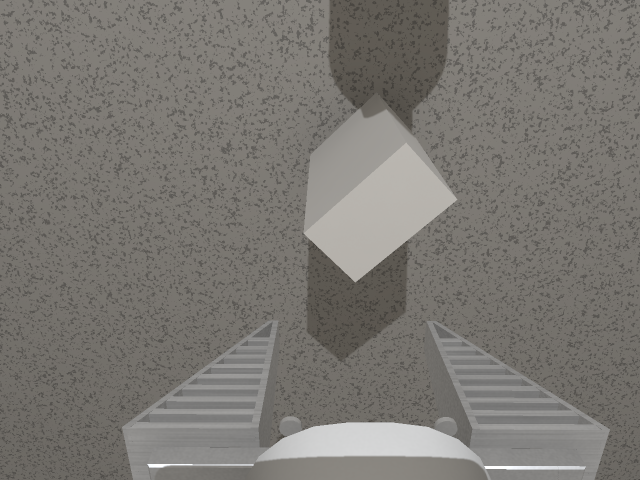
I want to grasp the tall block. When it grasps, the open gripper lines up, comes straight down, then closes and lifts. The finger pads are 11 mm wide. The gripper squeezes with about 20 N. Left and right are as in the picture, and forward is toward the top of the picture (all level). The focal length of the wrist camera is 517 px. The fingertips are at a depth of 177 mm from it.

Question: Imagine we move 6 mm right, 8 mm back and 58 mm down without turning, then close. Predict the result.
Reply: The fingers miss it, and close on air.

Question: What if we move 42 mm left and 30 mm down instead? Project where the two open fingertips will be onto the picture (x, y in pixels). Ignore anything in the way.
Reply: (180, 289) and (306, 290)

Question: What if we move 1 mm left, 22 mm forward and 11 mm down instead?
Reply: (275, 261) and (420, 262)

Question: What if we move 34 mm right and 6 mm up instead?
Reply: (378, 345) and (529, 346)

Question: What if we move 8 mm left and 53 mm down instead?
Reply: (271, 263) and (386, 263)

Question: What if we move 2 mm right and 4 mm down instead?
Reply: (285, 327) and (428, 328)

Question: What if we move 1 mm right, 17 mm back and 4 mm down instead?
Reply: (285, 366) and (422, 366)

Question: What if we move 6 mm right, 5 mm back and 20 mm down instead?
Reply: (299, 314) and (430, 315)

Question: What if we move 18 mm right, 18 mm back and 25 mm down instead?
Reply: (329, 335) and (454, 335)
